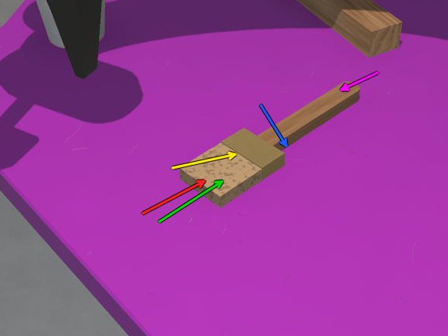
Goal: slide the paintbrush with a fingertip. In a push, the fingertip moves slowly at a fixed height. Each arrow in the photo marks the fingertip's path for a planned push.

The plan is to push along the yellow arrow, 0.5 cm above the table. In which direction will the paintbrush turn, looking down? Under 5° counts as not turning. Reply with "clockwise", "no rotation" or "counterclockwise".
counterclockwise
